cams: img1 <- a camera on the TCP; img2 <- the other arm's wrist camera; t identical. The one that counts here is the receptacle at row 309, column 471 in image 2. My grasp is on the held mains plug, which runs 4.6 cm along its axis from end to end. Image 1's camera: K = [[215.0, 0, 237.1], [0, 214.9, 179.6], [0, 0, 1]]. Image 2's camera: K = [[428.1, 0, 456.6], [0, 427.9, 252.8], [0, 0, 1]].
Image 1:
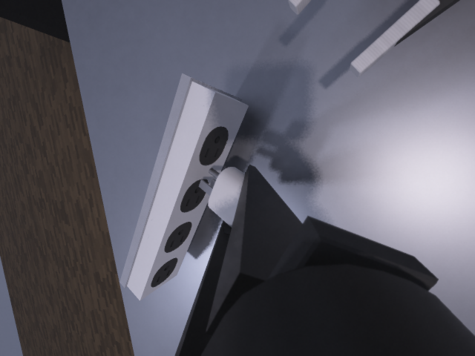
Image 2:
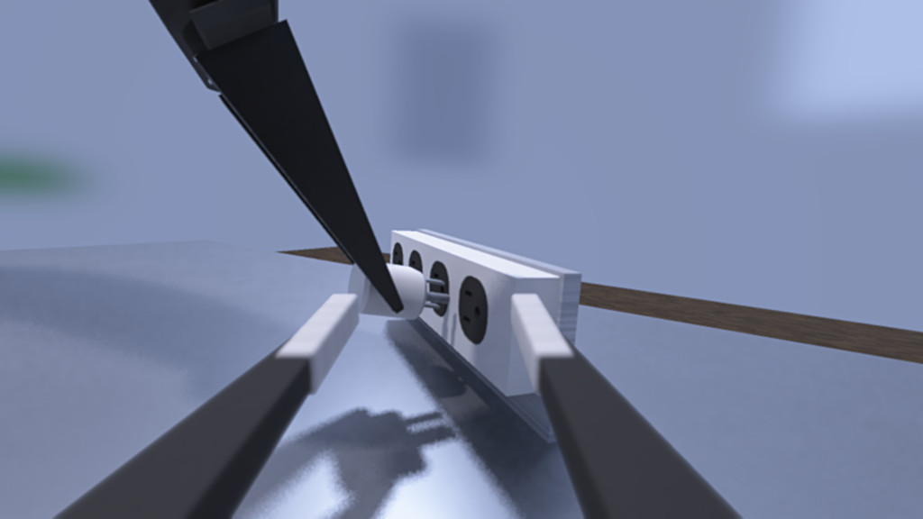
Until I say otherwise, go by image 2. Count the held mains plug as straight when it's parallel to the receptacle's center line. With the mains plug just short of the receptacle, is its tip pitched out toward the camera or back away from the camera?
Back away from the camera

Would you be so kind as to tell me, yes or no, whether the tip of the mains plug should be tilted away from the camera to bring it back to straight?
No

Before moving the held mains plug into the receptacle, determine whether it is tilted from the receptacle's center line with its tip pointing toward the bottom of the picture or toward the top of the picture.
down

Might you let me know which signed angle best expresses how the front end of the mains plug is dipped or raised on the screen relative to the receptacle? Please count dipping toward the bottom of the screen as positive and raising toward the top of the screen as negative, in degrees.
+9°

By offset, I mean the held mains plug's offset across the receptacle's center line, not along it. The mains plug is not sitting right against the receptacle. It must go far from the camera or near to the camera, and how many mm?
Near to the camera, by 23.2 mm.

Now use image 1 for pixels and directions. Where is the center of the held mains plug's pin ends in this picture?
(208, 176)

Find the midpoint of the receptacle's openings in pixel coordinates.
(214, 146)

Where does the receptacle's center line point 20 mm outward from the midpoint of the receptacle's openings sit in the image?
(234, 158)

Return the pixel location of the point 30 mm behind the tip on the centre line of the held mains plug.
(233, 196)

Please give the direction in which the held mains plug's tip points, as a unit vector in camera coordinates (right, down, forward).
[-0.70, -0.50, 0.51]

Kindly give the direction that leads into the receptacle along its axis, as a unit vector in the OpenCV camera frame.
[-0.78, -0.51, 0.36]

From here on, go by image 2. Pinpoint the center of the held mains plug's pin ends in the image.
(443, 296)

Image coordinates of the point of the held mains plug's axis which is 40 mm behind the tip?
(368, 286)

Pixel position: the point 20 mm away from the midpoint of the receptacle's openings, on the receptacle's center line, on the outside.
(431, 311)

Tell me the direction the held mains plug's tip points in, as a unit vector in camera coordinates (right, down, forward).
[0.89, 0.17, 0.42]

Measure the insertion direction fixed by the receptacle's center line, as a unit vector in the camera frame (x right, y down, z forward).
[0.92, 0.01, 0.38]

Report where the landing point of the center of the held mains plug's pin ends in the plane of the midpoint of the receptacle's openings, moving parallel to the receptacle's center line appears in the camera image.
(452, 296)

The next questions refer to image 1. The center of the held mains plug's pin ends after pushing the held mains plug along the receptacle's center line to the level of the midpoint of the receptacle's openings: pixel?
(203, 173)

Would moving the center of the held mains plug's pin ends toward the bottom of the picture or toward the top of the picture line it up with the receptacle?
up

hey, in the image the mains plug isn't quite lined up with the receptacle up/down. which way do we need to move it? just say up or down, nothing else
up
